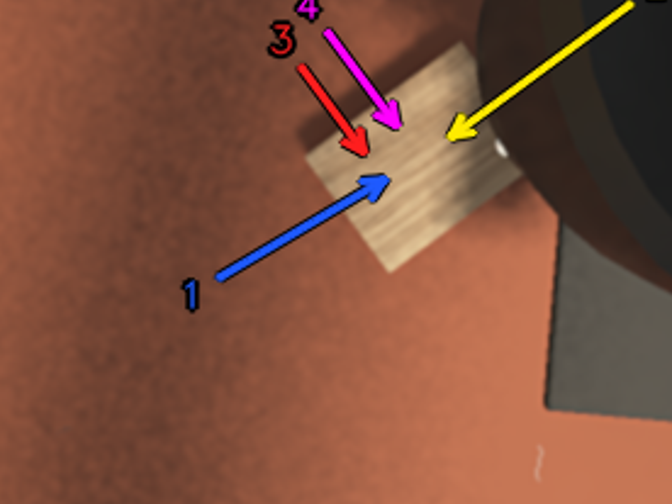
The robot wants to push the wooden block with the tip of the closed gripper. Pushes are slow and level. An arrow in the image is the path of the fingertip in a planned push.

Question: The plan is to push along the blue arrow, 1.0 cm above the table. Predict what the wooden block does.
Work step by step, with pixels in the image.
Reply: The push goes from (219, 277) to (384, 179).
In the image, it goes mostly right.
The center of mass is at (423, 156).
The push's line passes through the center of mass.
Pushing right, through the center of mass, slides it with almost no turn.
Answer: It slides along with almost no turn.
